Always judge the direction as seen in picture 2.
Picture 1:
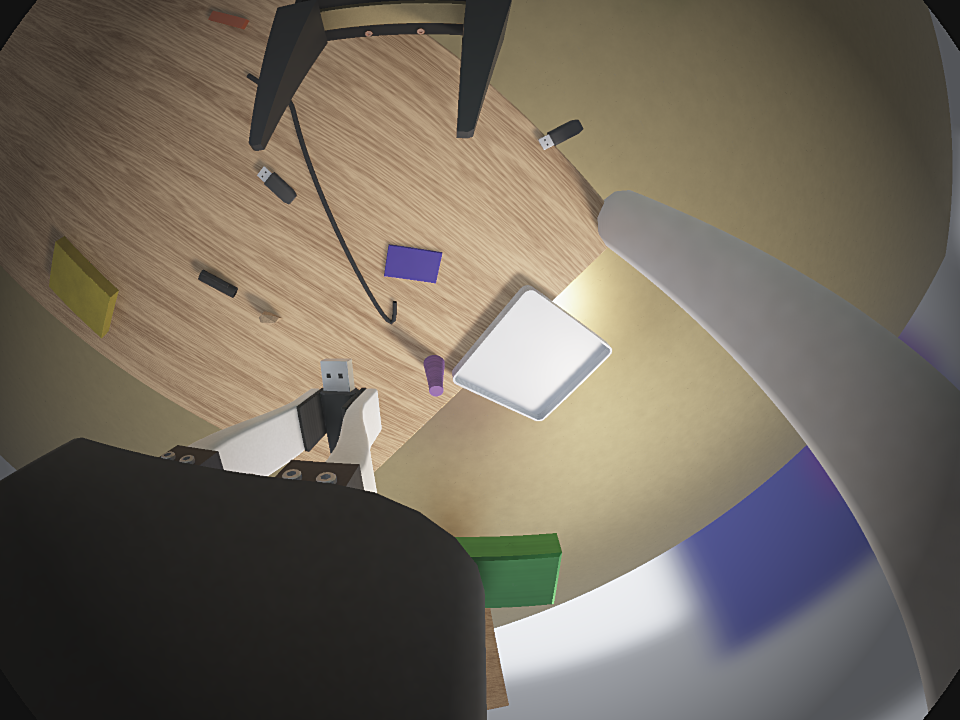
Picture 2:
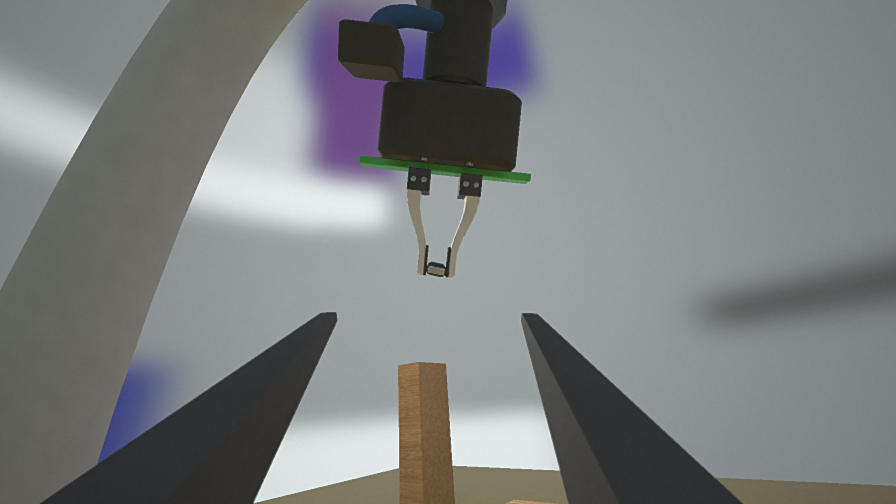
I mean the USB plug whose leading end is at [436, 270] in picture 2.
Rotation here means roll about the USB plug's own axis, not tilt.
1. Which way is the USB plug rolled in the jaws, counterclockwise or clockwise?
Clockwise
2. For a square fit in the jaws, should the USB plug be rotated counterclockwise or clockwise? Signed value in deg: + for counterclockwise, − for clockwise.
7
